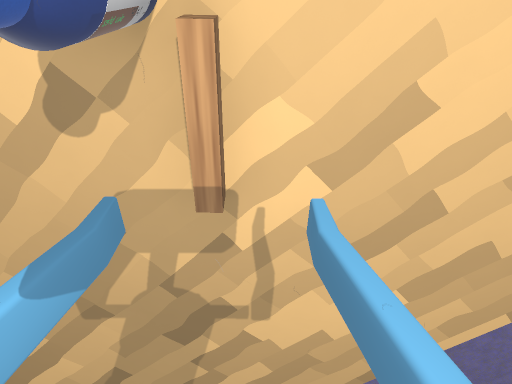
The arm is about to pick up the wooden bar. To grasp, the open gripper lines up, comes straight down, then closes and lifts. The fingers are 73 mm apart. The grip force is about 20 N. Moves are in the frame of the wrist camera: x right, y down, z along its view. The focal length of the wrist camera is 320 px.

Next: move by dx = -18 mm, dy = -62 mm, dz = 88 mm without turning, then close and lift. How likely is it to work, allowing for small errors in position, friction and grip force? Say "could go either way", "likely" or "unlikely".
likely

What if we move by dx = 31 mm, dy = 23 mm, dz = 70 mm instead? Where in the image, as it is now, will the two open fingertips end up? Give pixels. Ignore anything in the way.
(220, 245) and (340, 246)
